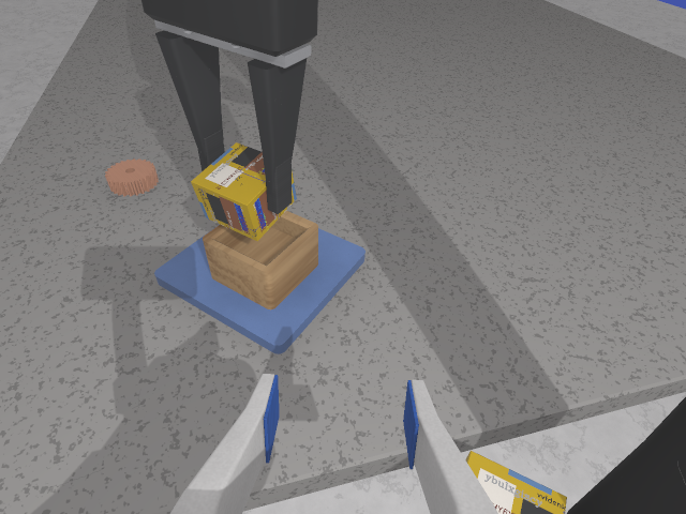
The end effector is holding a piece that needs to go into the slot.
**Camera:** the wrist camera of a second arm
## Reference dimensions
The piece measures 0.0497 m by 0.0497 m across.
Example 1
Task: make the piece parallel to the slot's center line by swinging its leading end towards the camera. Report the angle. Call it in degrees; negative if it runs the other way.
7
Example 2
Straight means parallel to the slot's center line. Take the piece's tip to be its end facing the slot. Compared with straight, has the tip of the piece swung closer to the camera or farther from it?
farther
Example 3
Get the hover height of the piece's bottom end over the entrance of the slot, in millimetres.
18
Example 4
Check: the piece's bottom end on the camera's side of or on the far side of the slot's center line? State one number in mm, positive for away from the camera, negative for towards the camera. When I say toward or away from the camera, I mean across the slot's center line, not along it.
8
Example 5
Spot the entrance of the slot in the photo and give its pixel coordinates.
(261, 231)
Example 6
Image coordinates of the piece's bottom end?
(252, 208)
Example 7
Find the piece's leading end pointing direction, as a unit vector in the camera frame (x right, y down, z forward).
[0.04, 0.62, 0.78]
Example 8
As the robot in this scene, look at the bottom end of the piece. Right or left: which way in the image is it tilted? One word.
right
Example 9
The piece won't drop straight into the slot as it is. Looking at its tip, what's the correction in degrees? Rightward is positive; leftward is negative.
-6°
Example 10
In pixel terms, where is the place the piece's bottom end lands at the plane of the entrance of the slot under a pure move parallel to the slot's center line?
(254, 226)
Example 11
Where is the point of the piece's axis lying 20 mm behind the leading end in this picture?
(246, 189)
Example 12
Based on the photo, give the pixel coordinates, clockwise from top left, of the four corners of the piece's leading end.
(205, 218), (246, 179), (296, 199), (257, 241)
